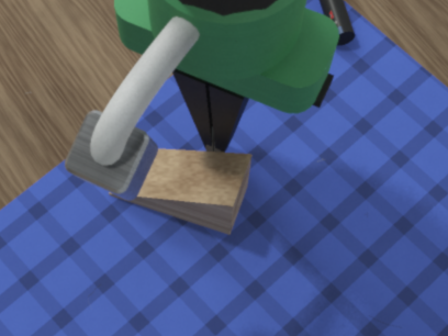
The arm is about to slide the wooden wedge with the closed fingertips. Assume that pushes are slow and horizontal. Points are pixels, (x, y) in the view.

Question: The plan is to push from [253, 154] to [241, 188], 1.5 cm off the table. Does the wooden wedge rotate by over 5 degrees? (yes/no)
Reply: yes
